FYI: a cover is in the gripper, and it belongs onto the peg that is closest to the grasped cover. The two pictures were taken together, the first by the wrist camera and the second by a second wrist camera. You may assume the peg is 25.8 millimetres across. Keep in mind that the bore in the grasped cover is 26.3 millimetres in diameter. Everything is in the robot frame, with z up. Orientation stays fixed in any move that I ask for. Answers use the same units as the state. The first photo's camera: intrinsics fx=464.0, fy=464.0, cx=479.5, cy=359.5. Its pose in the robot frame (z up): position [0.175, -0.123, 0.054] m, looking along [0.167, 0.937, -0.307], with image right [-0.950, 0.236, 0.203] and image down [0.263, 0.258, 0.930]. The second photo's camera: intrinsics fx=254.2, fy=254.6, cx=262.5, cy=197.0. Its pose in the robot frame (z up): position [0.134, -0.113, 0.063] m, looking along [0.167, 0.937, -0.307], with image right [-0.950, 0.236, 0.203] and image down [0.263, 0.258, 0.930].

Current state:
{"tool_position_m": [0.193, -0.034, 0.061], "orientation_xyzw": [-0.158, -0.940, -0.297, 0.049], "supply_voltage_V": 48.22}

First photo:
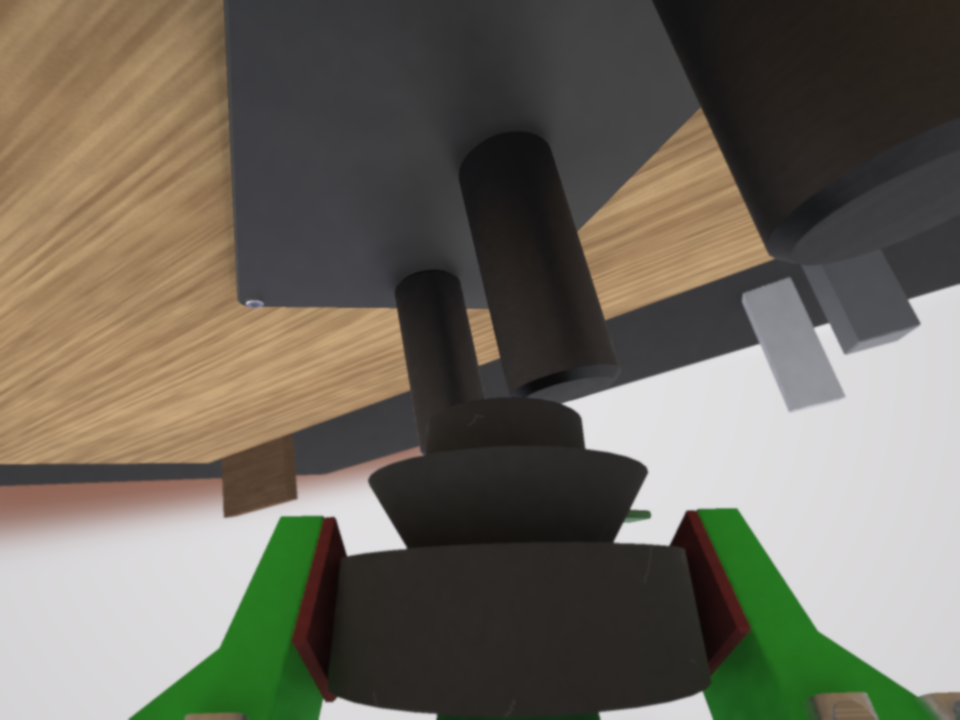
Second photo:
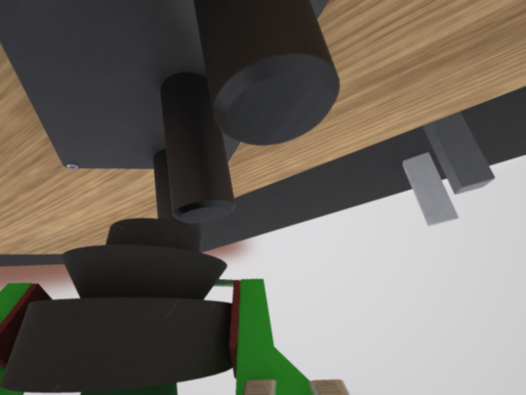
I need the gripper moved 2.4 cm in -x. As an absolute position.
[0.169, -0.034, 0.061]
